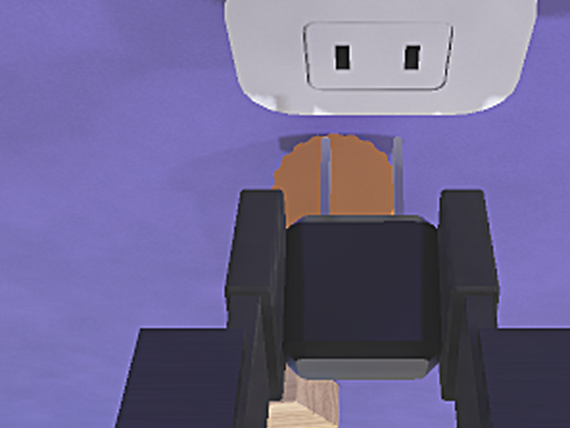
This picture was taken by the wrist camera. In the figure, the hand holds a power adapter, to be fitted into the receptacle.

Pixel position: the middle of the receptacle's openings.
[377, 57]
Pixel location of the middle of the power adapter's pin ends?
[361, 145]
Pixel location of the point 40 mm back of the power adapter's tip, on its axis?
[362, 360]
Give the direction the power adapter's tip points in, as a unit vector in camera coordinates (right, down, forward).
[0.00, -0.92, 0.40]
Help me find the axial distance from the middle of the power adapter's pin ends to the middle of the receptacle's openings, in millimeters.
16 mm
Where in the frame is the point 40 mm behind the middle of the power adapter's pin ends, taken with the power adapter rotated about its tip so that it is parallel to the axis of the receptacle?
[361, 360]
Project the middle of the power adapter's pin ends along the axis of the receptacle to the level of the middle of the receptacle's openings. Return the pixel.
[361, 69]
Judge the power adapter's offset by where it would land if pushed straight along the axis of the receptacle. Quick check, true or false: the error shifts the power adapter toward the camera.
False
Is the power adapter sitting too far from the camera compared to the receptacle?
Yes
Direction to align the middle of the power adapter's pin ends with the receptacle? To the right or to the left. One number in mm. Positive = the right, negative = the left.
+3
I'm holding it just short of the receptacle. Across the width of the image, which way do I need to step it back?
To the right.
